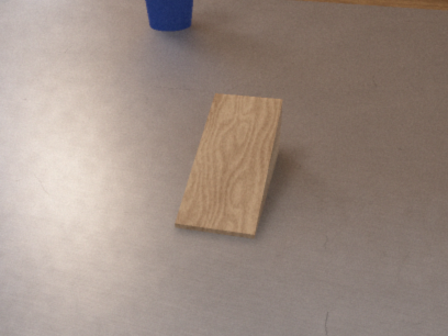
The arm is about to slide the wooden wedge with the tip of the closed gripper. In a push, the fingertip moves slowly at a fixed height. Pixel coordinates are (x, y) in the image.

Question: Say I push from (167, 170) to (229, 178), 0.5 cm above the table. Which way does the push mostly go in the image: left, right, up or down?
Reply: right

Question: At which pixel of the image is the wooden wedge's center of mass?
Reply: (237, 155)

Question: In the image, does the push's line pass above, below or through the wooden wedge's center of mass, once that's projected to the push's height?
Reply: Below it

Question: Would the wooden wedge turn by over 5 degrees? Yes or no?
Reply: Yes
